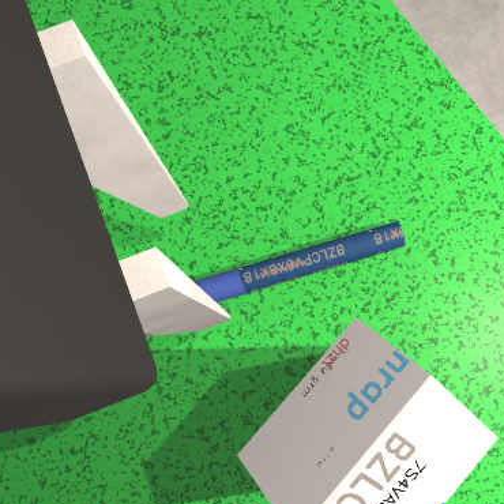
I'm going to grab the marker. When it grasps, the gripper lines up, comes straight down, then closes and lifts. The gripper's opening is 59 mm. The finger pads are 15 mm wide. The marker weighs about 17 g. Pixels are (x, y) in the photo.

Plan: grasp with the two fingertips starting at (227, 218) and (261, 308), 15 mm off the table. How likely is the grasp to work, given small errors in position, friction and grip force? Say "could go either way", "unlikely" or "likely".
unlikely
